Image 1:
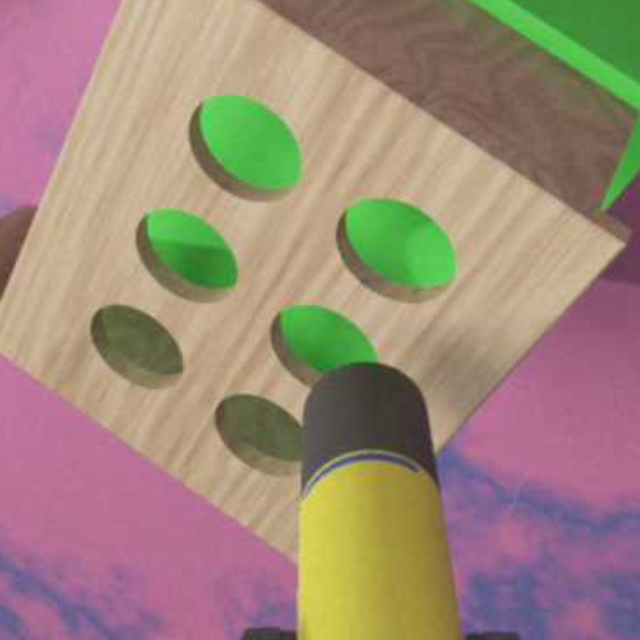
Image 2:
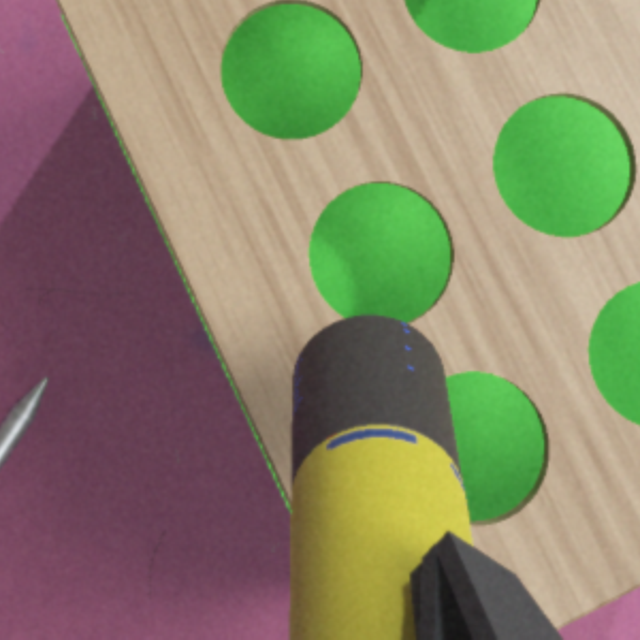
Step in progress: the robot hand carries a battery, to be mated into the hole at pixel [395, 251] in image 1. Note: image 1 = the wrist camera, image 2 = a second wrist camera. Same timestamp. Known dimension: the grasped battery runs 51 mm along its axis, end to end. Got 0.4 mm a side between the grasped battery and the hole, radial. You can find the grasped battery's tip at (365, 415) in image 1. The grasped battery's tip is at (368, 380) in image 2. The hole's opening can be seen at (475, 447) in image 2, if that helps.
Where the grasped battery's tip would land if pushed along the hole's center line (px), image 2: (358, 373)
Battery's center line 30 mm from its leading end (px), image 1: (376, 587)
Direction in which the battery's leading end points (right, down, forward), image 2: [0.02, -0.30, 0.95]
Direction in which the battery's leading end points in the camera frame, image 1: [0.02, -0.30, 0.95]
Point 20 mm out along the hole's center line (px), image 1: (327, 363)
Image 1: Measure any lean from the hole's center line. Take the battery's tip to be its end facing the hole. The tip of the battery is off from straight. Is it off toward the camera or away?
away
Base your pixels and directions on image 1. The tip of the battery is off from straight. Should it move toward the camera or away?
toward
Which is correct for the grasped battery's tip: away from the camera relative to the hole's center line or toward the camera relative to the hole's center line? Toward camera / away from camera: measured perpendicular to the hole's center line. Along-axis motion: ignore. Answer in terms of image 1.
Away
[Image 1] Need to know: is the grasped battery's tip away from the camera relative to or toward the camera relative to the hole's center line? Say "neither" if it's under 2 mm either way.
Away
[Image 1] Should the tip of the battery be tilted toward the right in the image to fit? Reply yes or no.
yes
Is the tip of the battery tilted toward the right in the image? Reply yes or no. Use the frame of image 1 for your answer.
no
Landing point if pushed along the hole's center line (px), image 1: (404, 342)
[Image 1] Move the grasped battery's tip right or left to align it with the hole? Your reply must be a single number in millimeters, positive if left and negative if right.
6.4
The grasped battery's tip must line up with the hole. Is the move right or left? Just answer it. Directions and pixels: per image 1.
Left
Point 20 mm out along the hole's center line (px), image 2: (508, 470)
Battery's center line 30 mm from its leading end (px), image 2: (384, 594)
